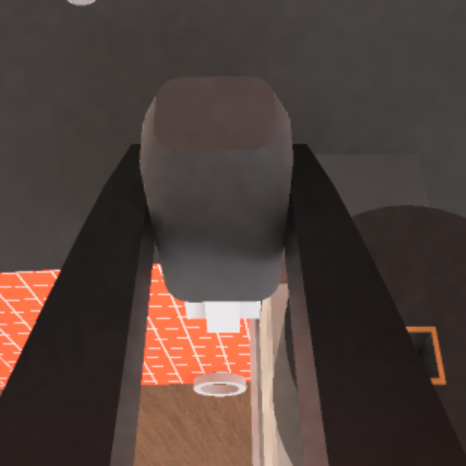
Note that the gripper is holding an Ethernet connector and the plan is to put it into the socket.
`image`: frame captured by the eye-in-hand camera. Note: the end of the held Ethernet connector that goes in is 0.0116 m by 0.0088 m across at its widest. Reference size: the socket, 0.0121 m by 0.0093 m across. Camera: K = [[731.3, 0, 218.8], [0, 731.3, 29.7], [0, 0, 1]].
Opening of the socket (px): (397, 354)
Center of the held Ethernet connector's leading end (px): (223, 298)
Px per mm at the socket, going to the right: 6.7
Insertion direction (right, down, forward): [0.00, 0.65, 0.76]
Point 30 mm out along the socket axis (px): (441, 282)
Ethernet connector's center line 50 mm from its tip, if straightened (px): (225, 133)
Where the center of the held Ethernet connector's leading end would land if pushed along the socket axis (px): (223, 303)
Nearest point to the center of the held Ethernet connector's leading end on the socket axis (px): (400, 350)
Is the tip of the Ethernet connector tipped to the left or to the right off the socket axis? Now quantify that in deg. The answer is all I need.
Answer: Right, 1°
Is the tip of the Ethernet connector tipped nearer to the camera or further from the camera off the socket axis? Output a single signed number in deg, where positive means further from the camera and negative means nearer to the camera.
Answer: 1
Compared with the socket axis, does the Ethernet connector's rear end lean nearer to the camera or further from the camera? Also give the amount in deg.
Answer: Nearer, 1°
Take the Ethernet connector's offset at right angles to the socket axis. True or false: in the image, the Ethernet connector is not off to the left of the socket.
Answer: False
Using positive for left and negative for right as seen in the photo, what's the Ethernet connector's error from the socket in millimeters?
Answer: +28.7 mm
